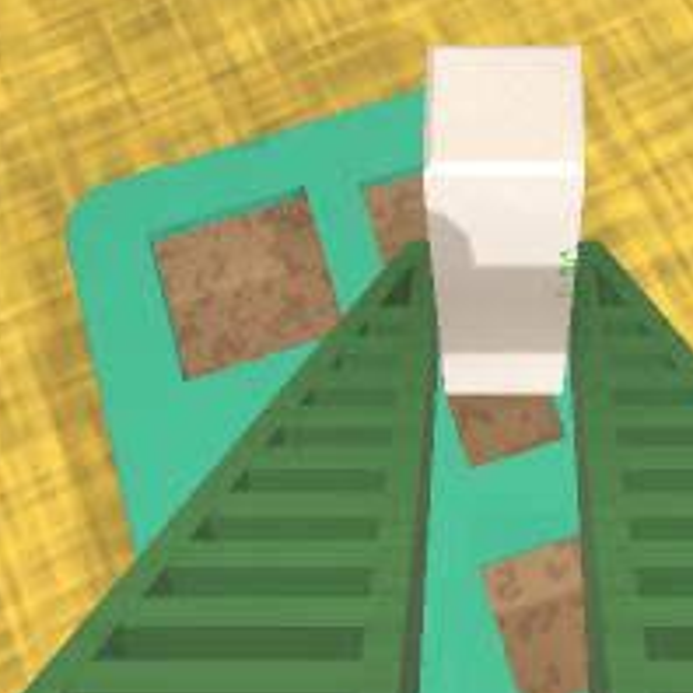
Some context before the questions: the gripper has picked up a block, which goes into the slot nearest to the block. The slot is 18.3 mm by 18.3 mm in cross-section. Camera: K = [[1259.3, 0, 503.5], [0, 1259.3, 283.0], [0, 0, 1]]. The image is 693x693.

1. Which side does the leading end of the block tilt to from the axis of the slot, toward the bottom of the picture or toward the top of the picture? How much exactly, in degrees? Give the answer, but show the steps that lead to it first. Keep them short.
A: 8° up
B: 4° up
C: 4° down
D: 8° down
Leading end at (504, 343)
50 mm back along its center line: (504, 155)
If it were straight, that would be at (491, 207)
The difference has a component of 54.0 px toward the top of the picture
At about 8.07 px/mm, that's 54.0 / 8.07 = 6.7 mm
Its back end leans asin(6.7 / 50) = 8° that way, so its leading end points toward the bottom of the picture
Answer: D

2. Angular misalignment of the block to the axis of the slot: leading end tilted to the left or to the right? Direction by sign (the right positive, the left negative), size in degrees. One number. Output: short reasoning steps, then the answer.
Leading end at (504, 343)
50 mm back along its center line: (504, 155)
If it were straight, that would be at (491, 207)
The difference has a component of 12.0 px to the right
At about 8.87 px/mm, that's 12.0 / 8.87 = 1.4 mm
Its back end leans asin(1.4 / 50) = 2° that way, so its leading end points to the left
Answer: -2

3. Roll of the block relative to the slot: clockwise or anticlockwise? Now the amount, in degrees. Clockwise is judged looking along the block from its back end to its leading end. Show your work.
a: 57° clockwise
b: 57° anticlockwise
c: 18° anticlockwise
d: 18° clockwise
Across its leading end, its midline runs from (453, 343) to (554, 343)
Matched to the slot, that would run from (455, 357) to (552, 329)
So it's rolled about 18° clockwise
Answer: d

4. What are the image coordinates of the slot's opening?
(502, 406)

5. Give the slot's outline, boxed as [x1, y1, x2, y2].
[439, 344, 567, 469]

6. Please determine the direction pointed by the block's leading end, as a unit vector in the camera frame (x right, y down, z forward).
[0.00, 0.47, 0.88]

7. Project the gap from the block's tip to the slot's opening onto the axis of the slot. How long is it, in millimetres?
Hard to tell when looking along the axis: probably 32 to 55 mm. A look from the side would help.

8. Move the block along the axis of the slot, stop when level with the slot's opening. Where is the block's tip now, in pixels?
(510, 413)
